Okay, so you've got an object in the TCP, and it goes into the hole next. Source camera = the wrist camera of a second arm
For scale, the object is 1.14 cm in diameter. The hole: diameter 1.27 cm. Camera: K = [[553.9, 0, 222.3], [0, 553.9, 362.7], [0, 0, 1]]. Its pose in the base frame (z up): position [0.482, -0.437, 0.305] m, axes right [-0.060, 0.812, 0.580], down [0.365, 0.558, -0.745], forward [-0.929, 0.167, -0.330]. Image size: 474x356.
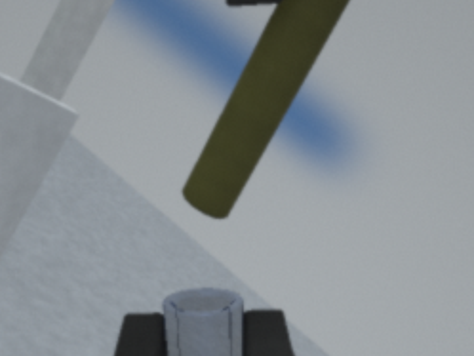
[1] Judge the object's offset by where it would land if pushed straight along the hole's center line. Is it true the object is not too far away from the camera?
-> No
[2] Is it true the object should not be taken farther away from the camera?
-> Yes
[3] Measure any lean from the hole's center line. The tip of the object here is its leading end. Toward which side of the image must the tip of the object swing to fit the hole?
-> Right
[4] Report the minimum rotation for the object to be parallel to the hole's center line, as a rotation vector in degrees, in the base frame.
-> [31, -1, -4]
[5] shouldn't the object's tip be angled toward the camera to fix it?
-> yes
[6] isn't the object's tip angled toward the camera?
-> no
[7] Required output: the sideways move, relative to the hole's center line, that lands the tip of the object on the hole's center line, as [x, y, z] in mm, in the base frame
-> [3.0, -0.3, -0.5]
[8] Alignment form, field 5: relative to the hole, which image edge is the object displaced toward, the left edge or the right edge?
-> Right edge
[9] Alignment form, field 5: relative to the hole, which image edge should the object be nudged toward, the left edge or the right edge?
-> Left edge
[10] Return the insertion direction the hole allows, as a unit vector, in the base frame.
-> [-0.08, 0.60, -0.80]
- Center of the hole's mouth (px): (203,299)
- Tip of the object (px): (203,207)
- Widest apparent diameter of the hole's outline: 55 px
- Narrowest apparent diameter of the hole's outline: 18 px
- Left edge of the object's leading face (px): (183,196)
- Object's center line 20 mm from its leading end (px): (249,120)
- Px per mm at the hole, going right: 4.3
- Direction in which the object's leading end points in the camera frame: [-0.49, 0.75, 0.45]
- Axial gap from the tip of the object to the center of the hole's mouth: 0.0204 m
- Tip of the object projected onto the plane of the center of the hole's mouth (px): (206,295)
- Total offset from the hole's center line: 0.0031 m
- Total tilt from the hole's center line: 31 degrees
